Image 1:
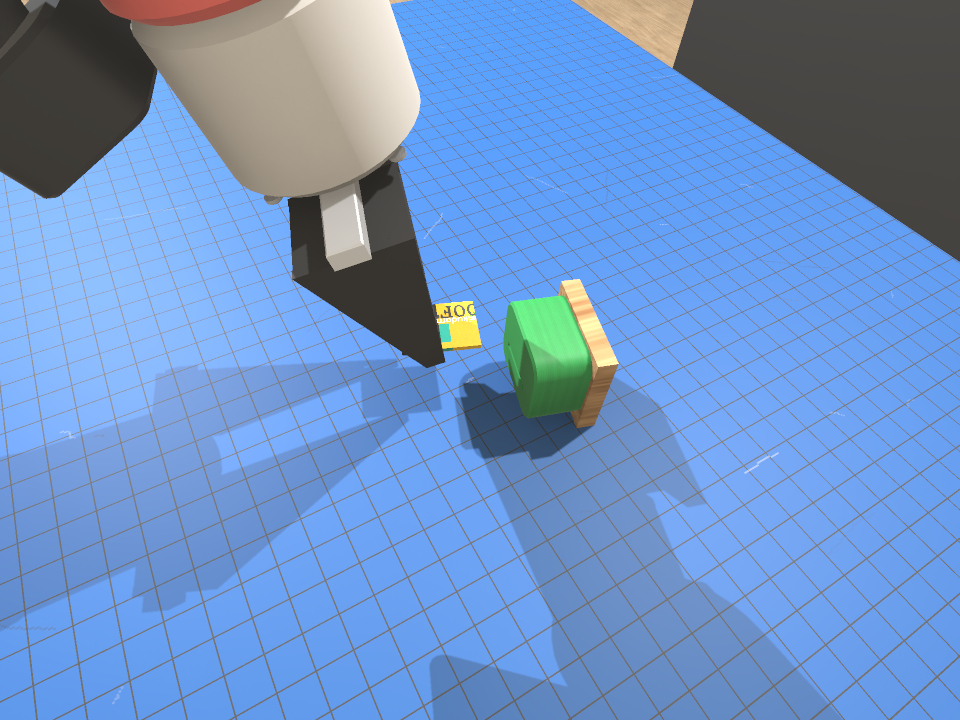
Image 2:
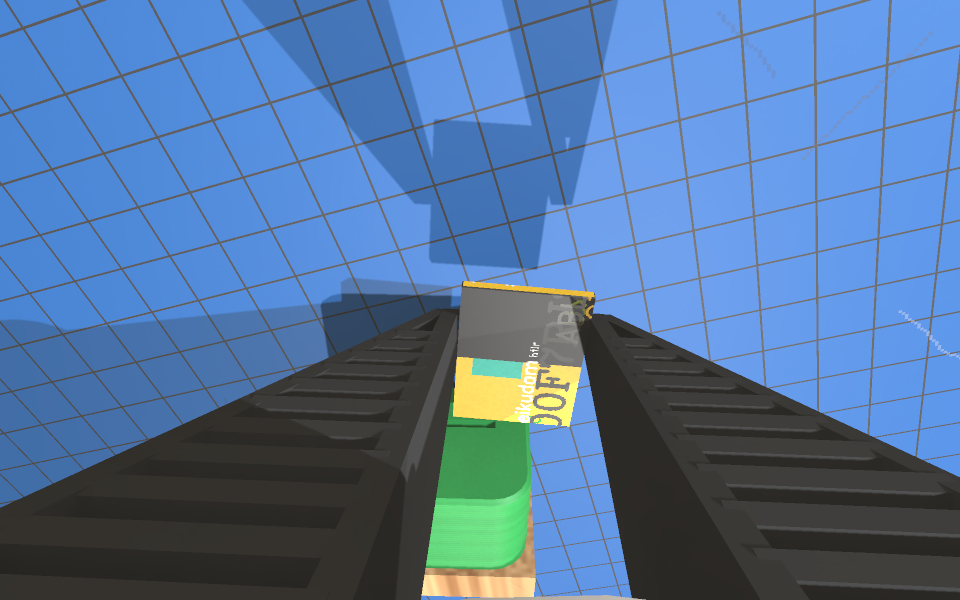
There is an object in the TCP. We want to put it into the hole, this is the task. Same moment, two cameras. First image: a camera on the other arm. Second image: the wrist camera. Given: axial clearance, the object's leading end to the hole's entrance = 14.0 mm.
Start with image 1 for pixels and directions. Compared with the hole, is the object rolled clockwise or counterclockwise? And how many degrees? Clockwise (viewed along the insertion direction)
clockwise, 1.3 degrees

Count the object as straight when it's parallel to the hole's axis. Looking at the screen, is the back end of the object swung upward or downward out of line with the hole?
upward
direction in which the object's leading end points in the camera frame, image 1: [0.99, -0.10, 0.13]
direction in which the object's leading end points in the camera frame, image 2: [-0.07, 0.83, 0.56]
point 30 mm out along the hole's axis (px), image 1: (445, 375)

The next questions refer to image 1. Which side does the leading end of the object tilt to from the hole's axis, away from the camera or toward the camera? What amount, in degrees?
toward, 2.5 degrees
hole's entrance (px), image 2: (443, 422)
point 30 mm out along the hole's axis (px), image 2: (441, 319)
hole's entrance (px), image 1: (515, 365)
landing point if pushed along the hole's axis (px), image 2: (508, 464)
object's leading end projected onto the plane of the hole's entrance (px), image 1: (509, 319)
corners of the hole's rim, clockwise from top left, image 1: (508, 341), (523, 386), (522, 389), (508, 345)
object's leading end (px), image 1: (476, 323)
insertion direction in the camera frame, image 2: [-0.01, 0.83, 0.56]

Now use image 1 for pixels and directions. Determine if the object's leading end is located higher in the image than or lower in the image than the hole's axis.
higher

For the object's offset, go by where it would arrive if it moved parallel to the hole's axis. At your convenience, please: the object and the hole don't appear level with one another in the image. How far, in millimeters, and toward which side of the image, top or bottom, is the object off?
Toward the top, 19.3 mm
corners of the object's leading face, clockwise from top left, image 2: (453, 409), (568, 419), (569, 427), (452, 417)
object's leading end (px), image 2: (510, 418)
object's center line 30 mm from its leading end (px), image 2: (527, 298)
